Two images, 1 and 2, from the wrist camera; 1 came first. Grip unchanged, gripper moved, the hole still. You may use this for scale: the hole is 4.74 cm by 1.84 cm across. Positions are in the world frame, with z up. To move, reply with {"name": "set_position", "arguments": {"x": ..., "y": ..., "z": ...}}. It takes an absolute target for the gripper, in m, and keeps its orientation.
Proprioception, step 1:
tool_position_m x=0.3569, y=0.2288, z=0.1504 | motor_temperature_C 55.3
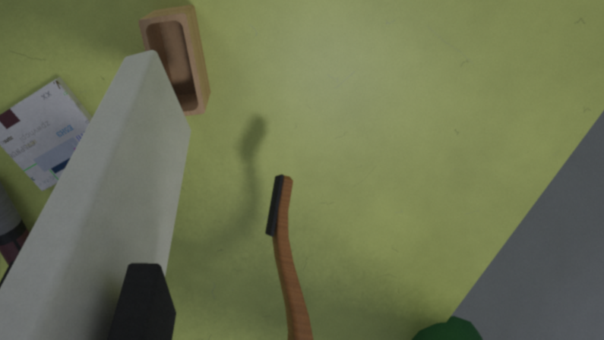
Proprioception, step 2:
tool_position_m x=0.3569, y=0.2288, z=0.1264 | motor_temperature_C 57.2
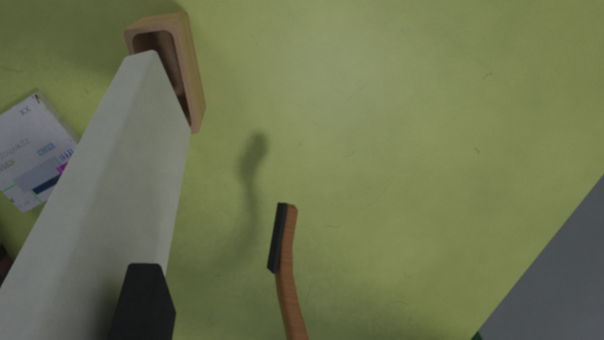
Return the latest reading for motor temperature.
57.2 C
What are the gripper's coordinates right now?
x=0.3569, y=0.2288, z=0.1264
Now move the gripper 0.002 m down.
{"name": "set_position", "arguments": {"x": 0.3569, "y": 0.2288, "z": 0.1244}}
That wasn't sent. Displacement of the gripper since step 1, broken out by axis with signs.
x=0.0000, y=0.0000, z=-0.0240
